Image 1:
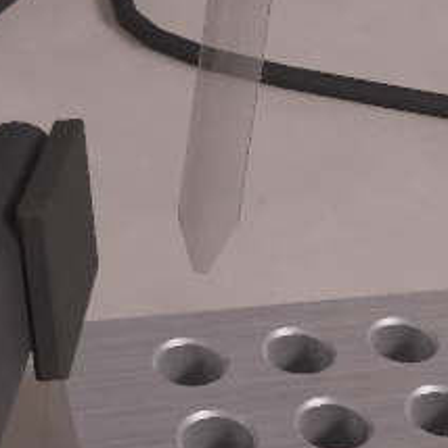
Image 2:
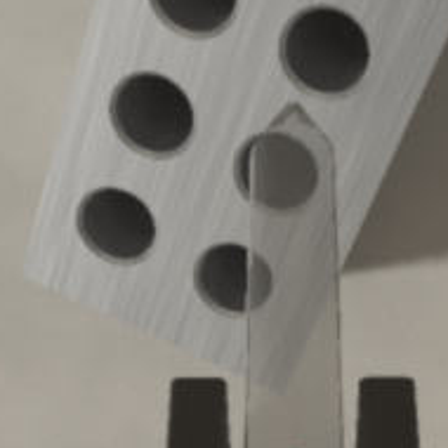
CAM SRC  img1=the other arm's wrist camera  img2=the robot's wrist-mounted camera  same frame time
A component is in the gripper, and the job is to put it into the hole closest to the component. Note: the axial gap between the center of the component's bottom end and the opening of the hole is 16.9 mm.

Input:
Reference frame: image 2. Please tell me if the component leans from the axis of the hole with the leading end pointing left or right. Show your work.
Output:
Leading end at [292, 110]
30 mm back along its center line: [293, 295]
If it were straight, that would be at [217, 229]
The difference has a component of 70.0 px right
At about 9.76 px/mm, that's 70.0 / 9.76 = 7.2 mm
Its tail end leans asin(7.2 / 30) = 14° that way, so its leading end points left
Final answer: Left

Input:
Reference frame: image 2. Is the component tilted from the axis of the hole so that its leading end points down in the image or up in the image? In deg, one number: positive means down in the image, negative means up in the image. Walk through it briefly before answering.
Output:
Leading end at [292, 110]
30 mm back along its center line: [293, 295]
If it were straight, that would be at [217, 229]
The difference has a component of 65.6 px down in the image
At about 8.92 px/mm, that's 65.6 / 8.92 = 7.4 mm
Its tail end leans asin(7.4 / 30) = 14° that way, so its leading end points up in the image
Final answer: -14
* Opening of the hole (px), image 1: [190, 361]
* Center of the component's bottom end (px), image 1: [200, 271]
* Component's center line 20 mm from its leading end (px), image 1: [218, 143]
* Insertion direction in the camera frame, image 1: [-0.10, 0.88, 0.46]
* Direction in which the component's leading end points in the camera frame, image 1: [-0.15, 0.98, 0.13]
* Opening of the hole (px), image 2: [325, 53]
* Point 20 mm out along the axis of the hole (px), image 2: [285, 117]
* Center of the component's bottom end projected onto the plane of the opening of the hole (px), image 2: [326, 57]
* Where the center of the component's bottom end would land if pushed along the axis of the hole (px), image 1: [192, 360]
